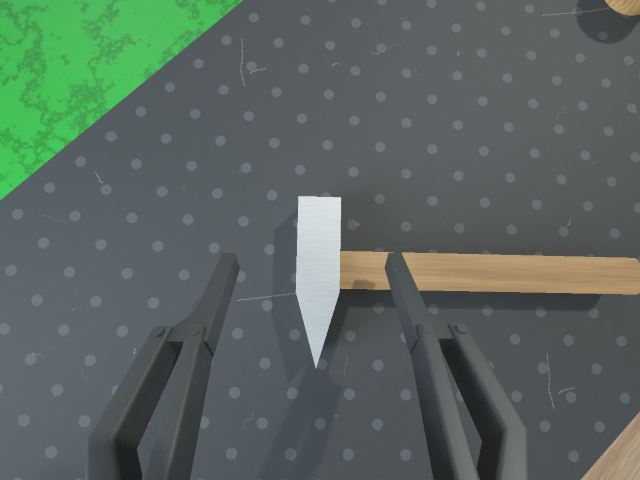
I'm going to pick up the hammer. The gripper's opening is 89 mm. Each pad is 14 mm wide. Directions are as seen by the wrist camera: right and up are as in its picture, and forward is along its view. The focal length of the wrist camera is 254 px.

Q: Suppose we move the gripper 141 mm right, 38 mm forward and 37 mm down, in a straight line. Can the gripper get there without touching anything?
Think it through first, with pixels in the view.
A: Path of the gripper's tip: (312, 260) to (502, 306)
Height above the table: 40 mm to 4 mm
After 36 mm, a finger hits the hammer at (296, 281).
Answer: No.

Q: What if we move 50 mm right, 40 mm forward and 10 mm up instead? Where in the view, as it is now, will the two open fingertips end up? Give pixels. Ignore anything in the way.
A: (321, 243) and (438, 243)

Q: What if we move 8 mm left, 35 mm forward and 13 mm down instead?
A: (241, 274) and (362, 273)

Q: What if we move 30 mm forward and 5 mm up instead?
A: (251, 251) and (375, 251)

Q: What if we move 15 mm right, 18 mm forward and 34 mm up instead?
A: (269, 208) and (402, 209)

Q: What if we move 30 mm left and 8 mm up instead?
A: (188, 248) and (337, 247)
